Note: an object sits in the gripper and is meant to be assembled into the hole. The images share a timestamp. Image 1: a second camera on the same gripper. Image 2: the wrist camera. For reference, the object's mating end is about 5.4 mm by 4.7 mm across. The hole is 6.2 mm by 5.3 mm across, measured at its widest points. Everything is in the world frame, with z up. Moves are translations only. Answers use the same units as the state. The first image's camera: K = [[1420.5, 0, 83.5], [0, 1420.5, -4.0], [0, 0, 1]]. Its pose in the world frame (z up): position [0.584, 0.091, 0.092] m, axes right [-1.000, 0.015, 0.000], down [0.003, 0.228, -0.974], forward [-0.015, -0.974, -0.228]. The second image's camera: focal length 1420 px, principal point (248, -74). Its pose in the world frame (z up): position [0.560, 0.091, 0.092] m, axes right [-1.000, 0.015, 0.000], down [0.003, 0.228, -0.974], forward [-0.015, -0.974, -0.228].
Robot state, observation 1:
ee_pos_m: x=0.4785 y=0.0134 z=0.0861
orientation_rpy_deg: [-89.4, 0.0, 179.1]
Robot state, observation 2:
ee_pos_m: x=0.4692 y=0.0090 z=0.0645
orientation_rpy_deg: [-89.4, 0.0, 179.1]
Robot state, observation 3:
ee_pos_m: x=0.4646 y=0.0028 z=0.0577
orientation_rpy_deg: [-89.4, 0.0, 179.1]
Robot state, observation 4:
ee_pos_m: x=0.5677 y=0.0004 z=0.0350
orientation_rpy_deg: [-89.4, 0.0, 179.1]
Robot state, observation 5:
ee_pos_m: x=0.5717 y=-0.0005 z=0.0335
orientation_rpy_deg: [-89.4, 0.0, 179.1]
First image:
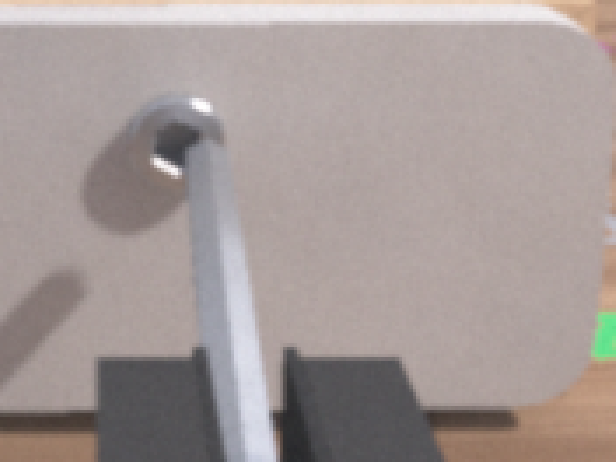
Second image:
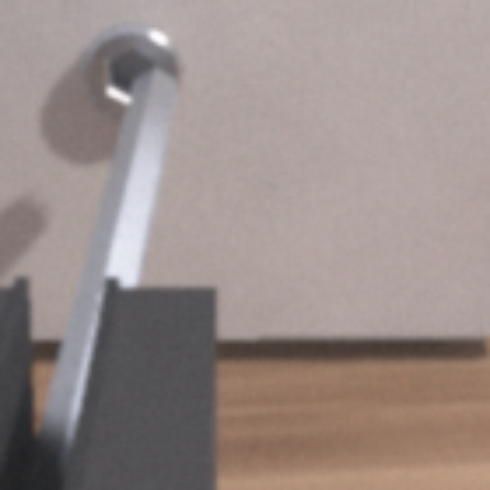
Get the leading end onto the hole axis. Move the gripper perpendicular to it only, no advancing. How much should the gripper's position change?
x=0.0029 y=0.0000 z=0.0003
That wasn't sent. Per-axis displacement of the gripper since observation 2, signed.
x=0.1025 y=-0.0095 z=-0.0310
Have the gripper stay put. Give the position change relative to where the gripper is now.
x=0.0000 y=0.0000 z=0.0000
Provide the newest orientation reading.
[-89.4, 0.0, 179.1]
